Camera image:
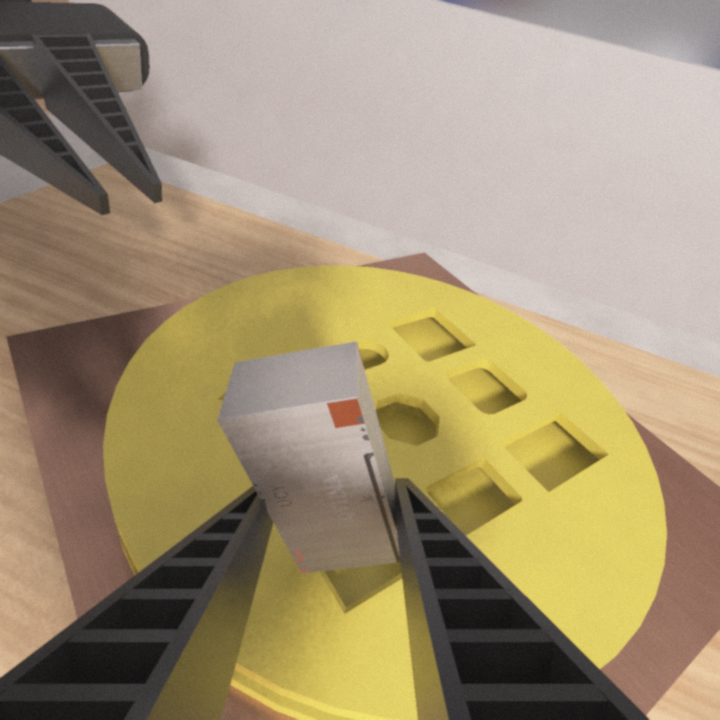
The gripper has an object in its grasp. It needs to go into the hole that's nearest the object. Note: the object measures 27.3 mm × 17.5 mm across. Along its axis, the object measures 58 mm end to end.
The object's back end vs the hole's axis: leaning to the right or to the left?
left
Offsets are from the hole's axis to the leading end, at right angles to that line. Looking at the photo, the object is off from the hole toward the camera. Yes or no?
Yes
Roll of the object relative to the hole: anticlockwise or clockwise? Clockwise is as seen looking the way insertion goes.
clockwise
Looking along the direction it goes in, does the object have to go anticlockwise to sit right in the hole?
Yes
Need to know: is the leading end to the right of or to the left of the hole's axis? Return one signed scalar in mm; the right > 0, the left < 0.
-5.8
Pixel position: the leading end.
(353, 537)
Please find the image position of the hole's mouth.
(369, 553)
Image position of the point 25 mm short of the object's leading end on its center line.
(330, 480)
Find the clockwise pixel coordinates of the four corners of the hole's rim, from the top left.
(313, 548), (388, 509), (423, 557), (346, 604)
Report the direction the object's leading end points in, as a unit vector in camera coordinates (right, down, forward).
[0.21, 0.76, 0.61]
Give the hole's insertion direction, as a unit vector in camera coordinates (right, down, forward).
[-0.16, 0.74, 0.65]
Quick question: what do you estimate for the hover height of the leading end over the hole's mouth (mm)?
16.9
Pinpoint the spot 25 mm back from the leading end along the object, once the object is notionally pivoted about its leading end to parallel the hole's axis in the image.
(369, 483)
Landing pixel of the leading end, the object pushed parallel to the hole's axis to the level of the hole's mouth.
(344, 567)
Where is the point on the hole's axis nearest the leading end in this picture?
(380, 523)
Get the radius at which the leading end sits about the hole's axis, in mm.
9.2
